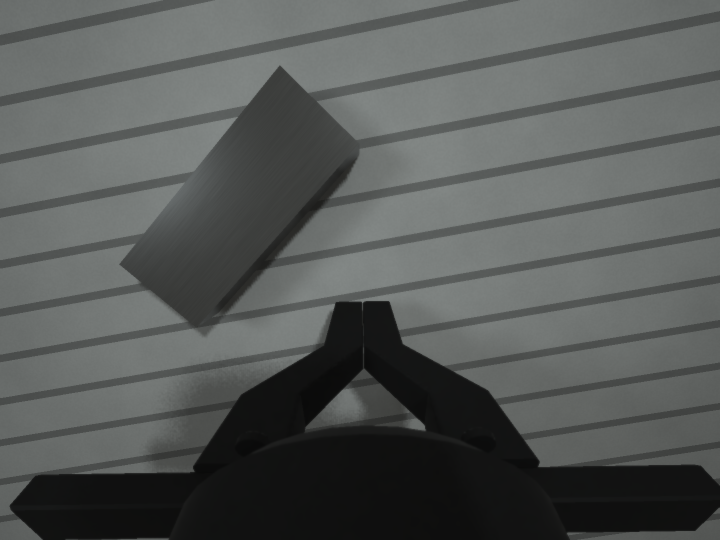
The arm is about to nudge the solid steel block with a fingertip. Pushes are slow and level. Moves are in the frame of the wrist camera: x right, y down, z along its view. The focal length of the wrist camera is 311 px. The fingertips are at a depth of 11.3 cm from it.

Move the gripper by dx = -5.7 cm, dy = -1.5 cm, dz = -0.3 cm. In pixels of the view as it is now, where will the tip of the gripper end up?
(202, 271)

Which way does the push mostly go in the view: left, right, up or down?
left

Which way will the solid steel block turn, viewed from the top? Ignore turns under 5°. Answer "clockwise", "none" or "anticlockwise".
clockwise

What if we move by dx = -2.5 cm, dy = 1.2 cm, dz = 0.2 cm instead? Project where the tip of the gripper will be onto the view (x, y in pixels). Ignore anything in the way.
(295, 346)

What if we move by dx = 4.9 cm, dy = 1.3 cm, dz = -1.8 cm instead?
(525, 364)

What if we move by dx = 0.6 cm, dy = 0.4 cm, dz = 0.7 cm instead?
(379, 320)

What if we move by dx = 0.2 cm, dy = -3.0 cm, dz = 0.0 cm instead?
(367, 230)
